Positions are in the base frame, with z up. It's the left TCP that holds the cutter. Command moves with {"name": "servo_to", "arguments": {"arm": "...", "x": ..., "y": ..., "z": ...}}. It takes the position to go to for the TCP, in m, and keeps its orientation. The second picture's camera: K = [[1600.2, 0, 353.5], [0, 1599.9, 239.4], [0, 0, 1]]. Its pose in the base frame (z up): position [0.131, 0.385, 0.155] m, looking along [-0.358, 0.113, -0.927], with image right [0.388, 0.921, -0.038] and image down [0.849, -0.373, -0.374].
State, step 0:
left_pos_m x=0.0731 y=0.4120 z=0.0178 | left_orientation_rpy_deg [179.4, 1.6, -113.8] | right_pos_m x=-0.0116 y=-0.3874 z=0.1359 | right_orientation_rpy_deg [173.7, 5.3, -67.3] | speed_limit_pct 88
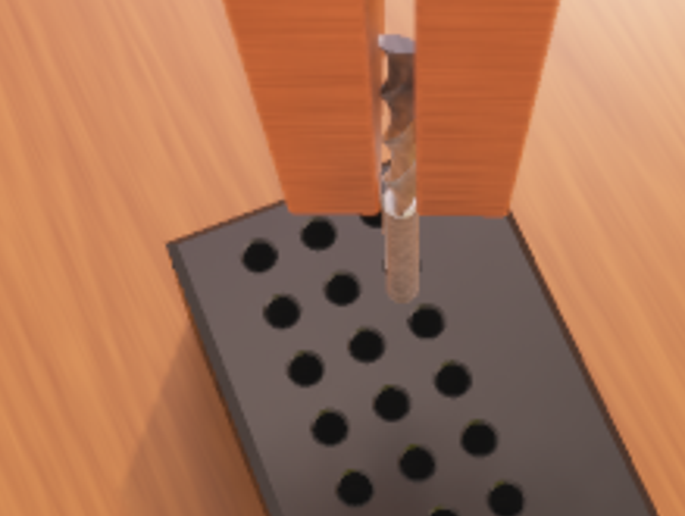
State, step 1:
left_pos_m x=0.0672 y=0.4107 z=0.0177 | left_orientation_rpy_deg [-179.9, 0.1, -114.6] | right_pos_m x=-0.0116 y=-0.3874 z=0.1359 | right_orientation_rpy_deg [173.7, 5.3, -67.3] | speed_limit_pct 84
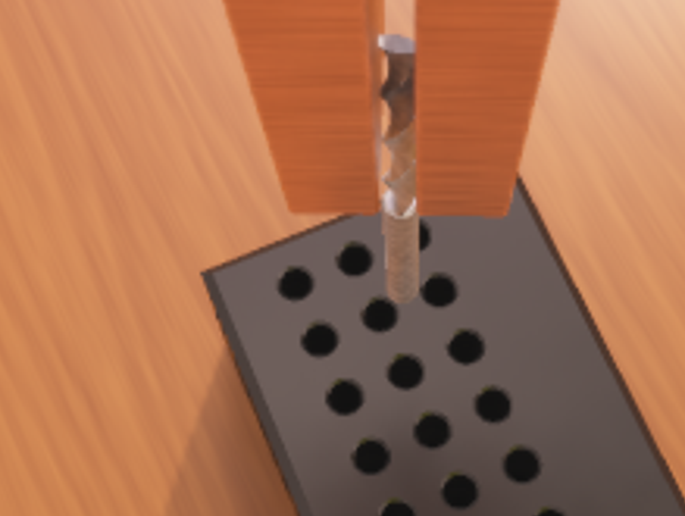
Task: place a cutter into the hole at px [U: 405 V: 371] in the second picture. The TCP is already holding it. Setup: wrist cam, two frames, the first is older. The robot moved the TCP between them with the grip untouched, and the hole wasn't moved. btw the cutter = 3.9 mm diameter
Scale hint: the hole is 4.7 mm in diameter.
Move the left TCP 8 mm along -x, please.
{"name": "servo_to", "arguments": {"arm": "left", "x": 0.0592, "y": 0.4107, "z": 0.0177}}
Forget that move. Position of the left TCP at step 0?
x=0.0731 y=0.4120 z=0.0178
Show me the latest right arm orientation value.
[173.7, 5.3, -67.3]
